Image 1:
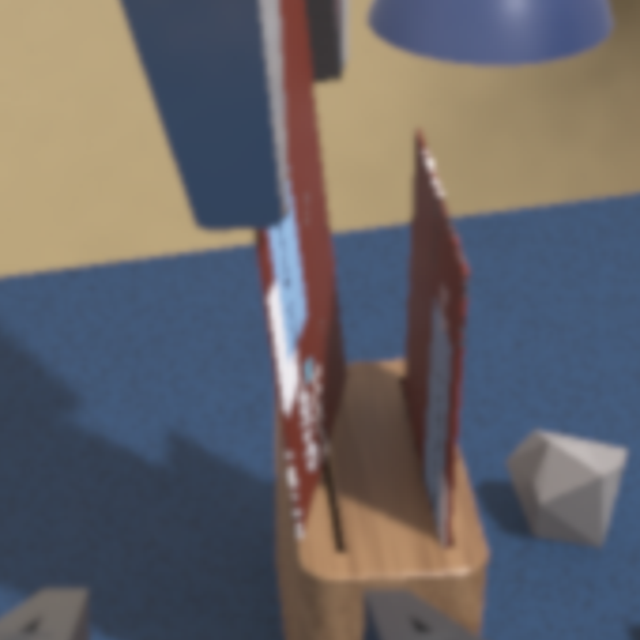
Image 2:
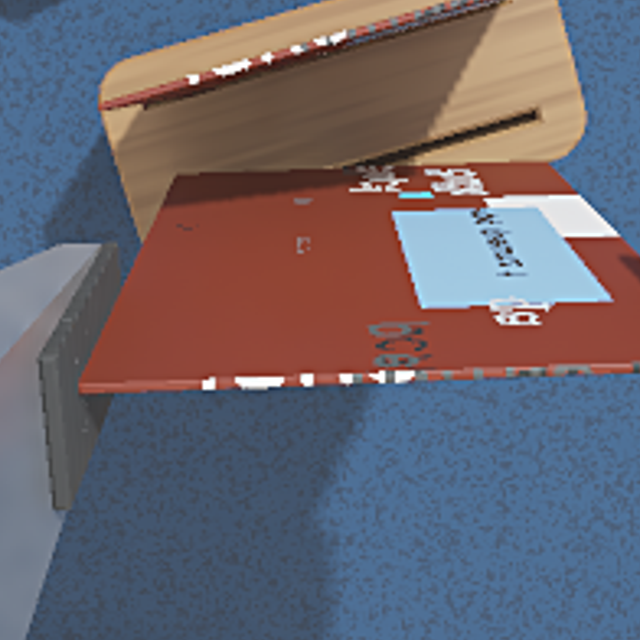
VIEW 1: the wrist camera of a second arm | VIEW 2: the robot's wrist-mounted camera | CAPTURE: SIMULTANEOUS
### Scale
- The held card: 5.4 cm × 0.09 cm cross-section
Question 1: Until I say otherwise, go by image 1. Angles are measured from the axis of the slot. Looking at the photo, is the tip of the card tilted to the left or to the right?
To the right.
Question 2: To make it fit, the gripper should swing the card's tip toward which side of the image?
Left
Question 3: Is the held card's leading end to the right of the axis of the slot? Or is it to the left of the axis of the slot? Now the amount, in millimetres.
0 mm
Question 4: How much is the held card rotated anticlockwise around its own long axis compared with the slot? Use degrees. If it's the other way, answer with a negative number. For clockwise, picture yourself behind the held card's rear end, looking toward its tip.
-14
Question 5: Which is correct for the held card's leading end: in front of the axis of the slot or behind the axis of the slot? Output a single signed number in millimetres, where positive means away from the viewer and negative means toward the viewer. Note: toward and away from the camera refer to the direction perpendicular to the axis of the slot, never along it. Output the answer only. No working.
0
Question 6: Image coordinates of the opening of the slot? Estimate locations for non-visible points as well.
[325, 460]
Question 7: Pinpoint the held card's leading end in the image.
[324, 452]
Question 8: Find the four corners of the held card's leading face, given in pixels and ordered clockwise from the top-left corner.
[342, 381], [347, 381], [304, 533], [299, 533]
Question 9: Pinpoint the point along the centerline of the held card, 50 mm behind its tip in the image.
[291, 195]
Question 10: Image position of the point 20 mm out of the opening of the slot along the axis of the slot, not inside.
[327, 365]
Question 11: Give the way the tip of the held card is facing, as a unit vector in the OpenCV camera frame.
[0.14, 0.81, 0.57]
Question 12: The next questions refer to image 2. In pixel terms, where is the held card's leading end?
[360, 169]
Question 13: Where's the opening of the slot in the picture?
[359, 167]
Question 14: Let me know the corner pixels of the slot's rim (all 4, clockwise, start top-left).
[185, 212], [531, 112], [533, 122], [188, 222]
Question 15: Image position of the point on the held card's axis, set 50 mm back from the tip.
[382, 260]
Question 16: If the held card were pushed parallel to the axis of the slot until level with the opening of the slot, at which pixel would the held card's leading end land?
[360, 168]
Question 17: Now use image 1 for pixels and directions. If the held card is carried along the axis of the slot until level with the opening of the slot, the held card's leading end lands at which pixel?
[324, 460]
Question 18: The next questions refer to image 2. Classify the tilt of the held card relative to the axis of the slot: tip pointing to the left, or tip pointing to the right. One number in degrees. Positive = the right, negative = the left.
1
